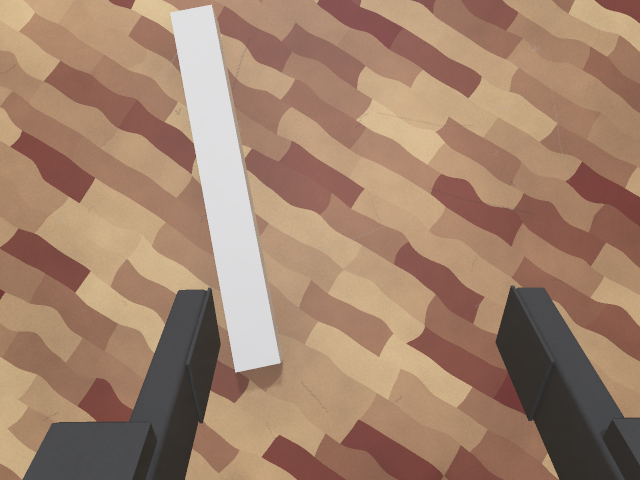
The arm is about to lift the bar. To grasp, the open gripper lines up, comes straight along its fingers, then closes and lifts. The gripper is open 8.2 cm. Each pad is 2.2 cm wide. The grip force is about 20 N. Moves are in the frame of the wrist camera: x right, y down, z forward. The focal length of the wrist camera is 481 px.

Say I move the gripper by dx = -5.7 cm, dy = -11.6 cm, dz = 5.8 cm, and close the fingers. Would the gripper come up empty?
Yes.
